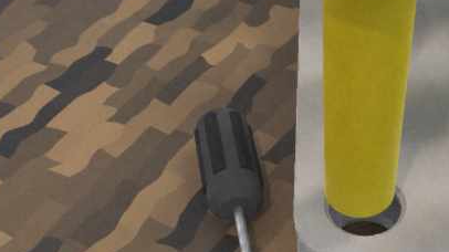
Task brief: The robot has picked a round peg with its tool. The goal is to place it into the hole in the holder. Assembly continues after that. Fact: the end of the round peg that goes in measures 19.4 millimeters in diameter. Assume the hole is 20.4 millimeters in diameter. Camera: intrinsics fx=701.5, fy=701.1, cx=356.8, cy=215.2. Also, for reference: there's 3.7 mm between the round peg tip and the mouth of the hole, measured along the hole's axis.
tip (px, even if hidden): (359, 191)
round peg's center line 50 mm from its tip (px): (366, 46)
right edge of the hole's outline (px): (401, 204)
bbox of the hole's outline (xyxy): [328, 177, 401, 232]
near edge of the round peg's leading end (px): (358, 216)
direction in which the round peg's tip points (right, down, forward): [-0.03, 0.61, 0.79]
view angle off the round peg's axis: 40°
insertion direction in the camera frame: [0.00, 0.64, 0.77]
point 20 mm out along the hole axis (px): (365, 153)
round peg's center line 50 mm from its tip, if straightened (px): (360, 41)
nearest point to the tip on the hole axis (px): (365, 195)
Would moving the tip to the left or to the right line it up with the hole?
right
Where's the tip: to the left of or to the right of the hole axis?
left
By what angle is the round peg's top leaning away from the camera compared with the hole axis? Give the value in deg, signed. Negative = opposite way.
-2
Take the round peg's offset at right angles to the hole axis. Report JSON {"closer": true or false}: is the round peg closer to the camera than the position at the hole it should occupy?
{"closer": false}
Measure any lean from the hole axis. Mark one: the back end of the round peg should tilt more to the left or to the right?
left
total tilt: 3°
